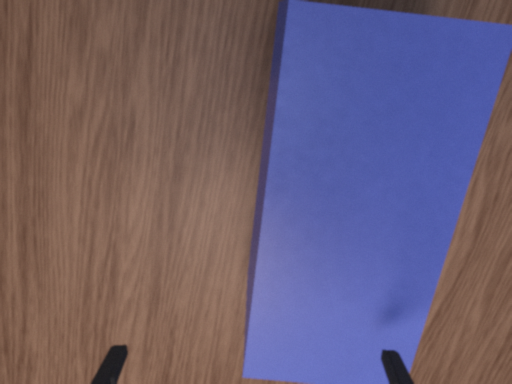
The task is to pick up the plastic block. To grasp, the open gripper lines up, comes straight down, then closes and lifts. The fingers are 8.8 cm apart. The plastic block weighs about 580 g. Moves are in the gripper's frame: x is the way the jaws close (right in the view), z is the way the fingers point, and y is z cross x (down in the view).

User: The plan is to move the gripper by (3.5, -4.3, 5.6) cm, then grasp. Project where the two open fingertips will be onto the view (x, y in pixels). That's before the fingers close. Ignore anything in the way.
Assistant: (235, 177) and (441, 181)

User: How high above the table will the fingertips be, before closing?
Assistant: 2.9 cm

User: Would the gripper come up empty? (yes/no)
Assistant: no
